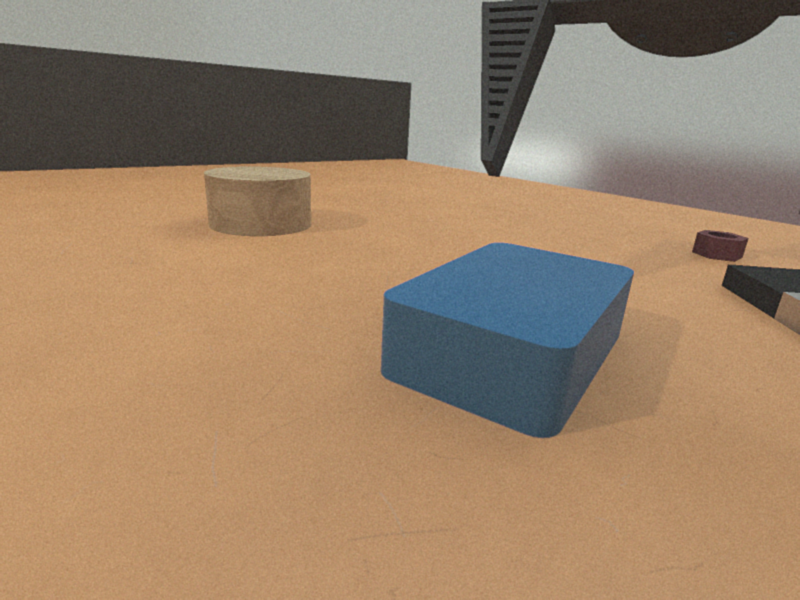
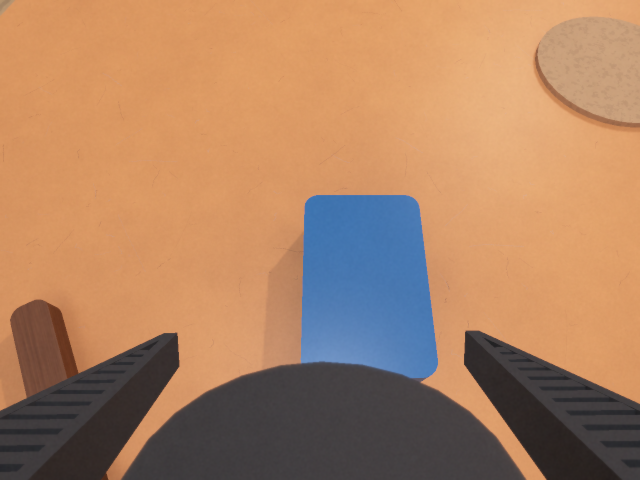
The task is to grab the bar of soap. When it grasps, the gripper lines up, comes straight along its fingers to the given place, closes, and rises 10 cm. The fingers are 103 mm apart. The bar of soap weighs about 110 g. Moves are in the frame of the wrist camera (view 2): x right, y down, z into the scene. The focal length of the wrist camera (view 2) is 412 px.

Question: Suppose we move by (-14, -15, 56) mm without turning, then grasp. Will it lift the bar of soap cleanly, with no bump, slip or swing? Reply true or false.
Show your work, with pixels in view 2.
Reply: Open fingertips: (189, 289) and (397, 287)
Their height above the table: 14 mm
Way in: a finger hits the bar of soap at (412, 312).
Answer: false
